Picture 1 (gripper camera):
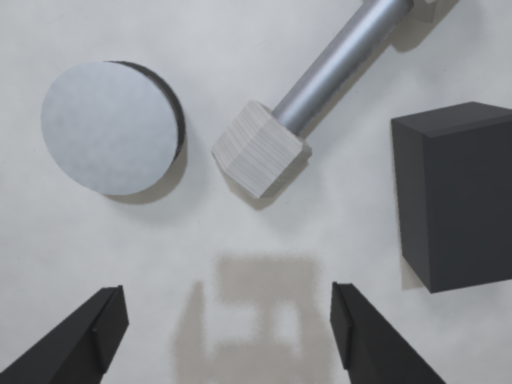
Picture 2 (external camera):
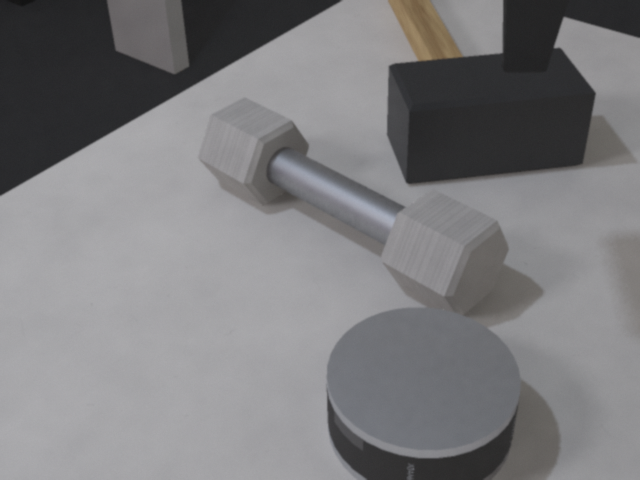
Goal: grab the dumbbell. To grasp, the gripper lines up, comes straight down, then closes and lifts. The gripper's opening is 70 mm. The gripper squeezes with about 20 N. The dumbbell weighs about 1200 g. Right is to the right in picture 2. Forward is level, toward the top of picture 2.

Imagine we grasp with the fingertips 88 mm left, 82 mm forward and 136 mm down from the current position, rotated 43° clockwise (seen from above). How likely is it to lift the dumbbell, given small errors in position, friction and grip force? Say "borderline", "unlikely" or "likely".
borderline
